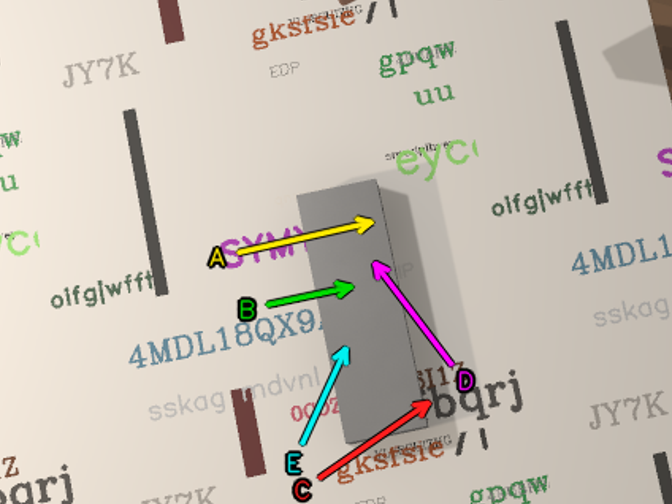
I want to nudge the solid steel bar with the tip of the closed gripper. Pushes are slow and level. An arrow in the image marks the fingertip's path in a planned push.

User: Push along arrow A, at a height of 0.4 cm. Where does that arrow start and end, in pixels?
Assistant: From (239, 252) to (370, 222)

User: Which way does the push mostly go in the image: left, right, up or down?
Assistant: right

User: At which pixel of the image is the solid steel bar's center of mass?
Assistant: (362, 311)

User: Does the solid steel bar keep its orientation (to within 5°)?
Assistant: No.
